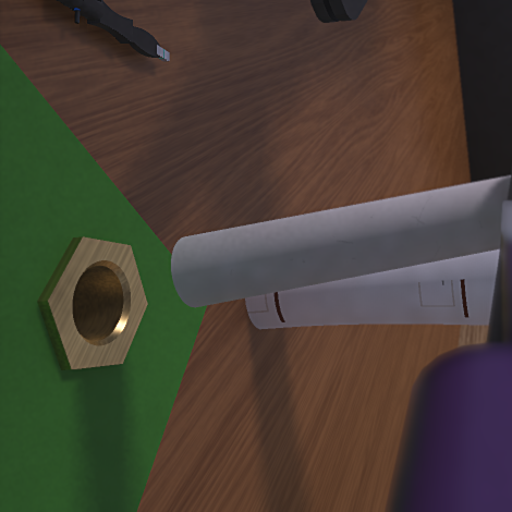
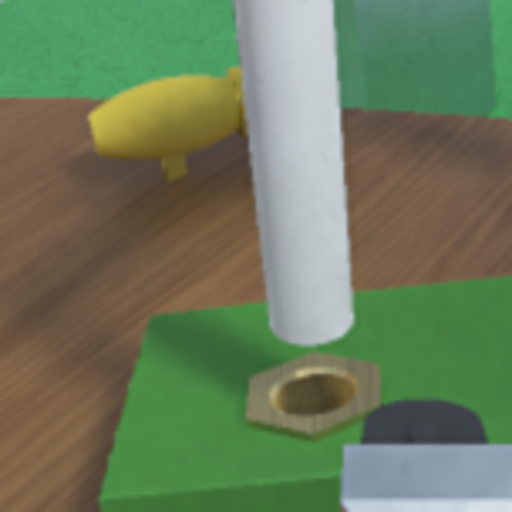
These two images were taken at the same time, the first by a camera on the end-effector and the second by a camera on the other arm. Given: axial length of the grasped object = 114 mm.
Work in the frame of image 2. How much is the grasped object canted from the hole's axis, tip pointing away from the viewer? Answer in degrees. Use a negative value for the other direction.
6

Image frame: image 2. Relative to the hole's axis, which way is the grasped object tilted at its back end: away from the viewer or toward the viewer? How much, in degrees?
6 degrees toward

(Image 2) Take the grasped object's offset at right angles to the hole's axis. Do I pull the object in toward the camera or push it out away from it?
Push it out away from the camera, 6 mm.

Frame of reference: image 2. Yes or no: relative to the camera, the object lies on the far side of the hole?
No

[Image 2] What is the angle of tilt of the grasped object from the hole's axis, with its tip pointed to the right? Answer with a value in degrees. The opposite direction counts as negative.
-3

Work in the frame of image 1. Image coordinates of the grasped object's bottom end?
[191, 271]

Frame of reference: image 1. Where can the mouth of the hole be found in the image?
[103, 302]

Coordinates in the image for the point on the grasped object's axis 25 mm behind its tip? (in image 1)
[290, 253]

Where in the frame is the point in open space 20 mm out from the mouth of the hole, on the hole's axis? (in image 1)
[184, 296]

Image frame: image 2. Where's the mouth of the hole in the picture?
[313, 390]

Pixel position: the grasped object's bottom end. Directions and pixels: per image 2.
[311, 320]

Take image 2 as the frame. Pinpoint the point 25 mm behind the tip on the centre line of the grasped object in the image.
[302, 219]

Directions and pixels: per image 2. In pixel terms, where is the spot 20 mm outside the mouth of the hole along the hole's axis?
[302, 314]

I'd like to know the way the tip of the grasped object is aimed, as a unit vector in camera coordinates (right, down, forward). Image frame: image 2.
[0.04, 0.77, 0.63]

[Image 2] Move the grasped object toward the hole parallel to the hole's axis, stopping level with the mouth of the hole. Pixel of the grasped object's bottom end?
[324, 402]

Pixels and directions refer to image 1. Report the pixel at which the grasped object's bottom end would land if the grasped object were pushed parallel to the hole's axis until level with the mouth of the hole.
[107, 277]

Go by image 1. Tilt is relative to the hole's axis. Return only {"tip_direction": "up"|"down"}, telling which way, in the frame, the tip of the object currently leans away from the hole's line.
{"tip_direction": "down"}

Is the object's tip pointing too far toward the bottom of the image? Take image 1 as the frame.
Yes
